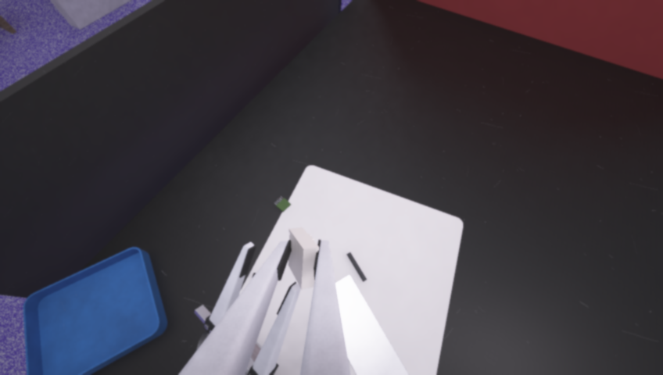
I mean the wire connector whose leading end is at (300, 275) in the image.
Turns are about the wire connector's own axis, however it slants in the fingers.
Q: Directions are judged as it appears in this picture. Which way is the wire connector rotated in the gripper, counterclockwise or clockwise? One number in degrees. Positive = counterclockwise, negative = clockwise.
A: 26

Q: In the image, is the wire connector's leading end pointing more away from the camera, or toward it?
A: Away

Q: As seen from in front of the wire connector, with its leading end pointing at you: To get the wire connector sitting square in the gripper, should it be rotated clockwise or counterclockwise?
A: Counterclockwise

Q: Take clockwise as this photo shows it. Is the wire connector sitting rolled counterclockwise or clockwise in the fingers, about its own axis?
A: Counterclockwise
